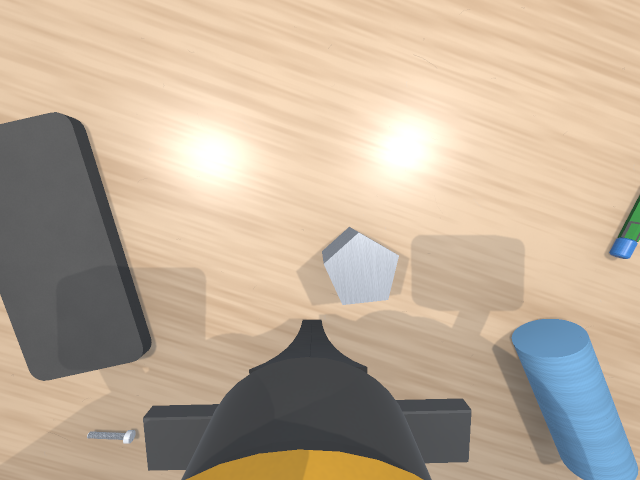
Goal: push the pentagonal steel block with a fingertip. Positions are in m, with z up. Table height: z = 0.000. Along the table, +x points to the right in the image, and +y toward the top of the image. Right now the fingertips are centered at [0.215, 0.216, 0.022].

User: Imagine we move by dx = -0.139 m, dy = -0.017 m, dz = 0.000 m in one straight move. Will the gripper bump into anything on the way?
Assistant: No.

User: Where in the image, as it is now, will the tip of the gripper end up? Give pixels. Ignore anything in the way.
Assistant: [73, 356]

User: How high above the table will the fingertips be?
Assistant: 0.022 m

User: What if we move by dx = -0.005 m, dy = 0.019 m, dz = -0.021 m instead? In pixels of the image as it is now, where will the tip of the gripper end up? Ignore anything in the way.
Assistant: [304, 285]

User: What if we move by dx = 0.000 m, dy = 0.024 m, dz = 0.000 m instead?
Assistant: [312, 286]

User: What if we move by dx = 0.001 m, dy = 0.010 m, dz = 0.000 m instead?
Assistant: [314, 310]

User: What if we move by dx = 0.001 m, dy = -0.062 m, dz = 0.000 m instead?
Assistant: [314, 423]

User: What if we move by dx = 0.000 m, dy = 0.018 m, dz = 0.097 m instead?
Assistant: [306, 439]
